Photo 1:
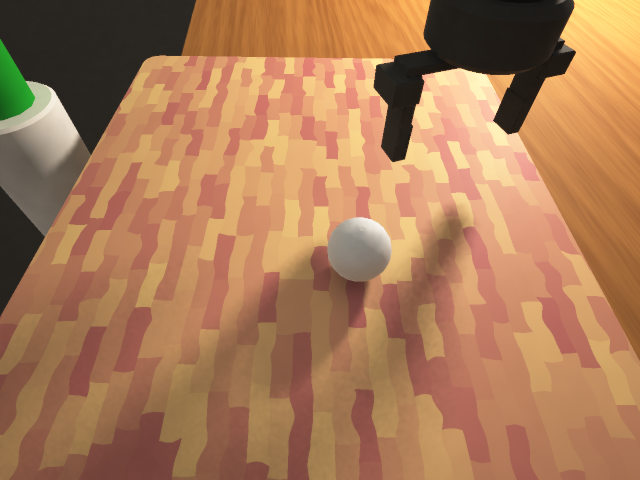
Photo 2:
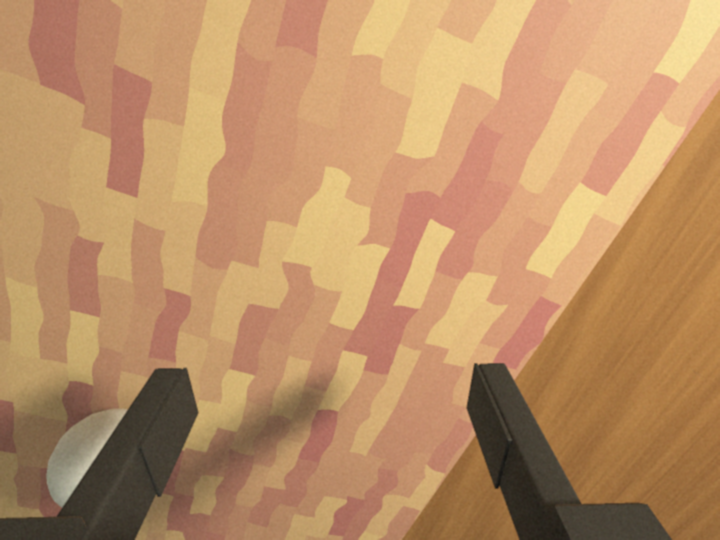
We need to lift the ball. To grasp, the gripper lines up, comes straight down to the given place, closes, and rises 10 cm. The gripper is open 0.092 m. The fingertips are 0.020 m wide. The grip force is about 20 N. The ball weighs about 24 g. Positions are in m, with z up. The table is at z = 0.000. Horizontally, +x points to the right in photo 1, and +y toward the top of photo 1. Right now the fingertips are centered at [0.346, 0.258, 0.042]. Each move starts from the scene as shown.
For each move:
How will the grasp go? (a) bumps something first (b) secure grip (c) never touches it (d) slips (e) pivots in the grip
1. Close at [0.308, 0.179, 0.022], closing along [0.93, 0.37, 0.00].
a
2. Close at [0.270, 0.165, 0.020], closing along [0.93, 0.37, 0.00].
b
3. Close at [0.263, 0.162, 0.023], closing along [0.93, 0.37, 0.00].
b
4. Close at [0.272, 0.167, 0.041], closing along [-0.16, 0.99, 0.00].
d
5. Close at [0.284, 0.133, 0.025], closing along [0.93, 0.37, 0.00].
c
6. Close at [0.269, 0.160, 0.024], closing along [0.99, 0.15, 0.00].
b
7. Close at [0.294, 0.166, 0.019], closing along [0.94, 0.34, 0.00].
b
